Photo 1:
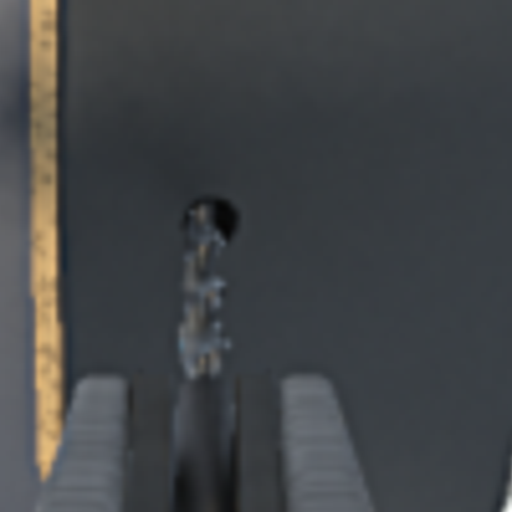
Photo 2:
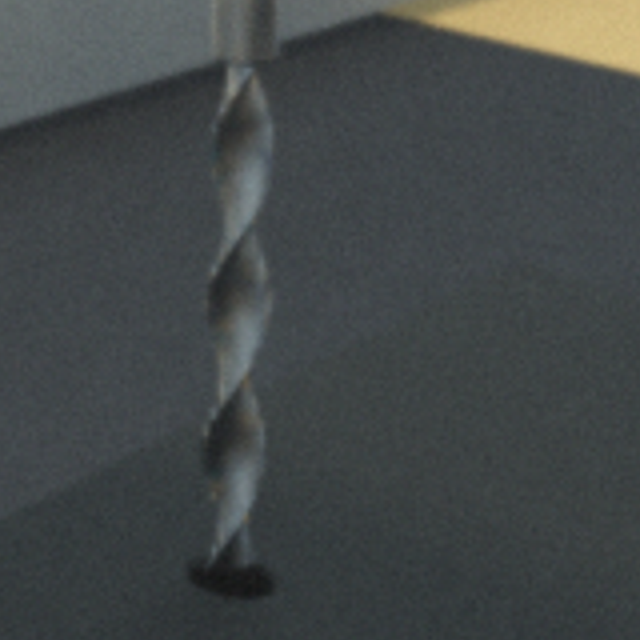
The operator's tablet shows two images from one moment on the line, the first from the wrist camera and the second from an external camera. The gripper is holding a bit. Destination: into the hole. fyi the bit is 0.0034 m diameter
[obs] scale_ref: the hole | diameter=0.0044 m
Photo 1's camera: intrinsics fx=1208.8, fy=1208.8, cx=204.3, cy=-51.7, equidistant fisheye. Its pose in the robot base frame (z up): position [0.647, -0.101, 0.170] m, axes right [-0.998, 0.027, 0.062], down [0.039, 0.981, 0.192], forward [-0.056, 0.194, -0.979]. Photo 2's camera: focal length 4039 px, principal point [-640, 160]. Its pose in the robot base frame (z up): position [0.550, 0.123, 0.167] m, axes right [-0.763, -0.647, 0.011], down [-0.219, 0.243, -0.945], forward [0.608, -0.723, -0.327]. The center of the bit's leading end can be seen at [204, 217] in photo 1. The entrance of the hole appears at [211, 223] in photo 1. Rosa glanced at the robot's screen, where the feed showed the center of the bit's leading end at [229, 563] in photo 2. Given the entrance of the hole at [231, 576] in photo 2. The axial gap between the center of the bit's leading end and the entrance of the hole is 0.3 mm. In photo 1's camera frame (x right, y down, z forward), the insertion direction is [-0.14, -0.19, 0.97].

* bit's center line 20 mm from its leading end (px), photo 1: [204, 331]
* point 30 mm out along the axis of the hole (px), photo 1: [280, 413]
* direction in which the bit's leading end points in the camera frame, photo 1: [0.00, -0.19, 0.98]
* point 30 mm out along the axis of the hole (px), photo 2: [318, 54]
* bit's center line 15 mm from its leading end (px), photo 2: [237, 299]
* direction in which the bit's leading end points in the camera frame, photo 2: [0.04, 0.96, 0.29]
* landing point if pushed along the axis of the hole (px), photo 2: [229, 568]
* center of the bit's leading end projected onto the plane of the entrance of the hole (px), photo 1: [204, 215]
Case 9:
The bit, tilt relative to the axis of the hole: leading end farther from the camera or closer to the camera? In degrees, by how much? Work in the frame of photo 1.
2° farther
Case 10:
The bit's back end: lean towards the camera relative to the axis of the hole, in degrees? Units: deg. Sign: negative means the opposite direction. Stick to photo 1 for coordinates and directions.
2
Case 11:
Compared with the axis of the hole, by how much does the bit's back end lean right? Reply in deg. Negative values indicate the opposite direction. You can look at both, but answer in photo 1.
-8
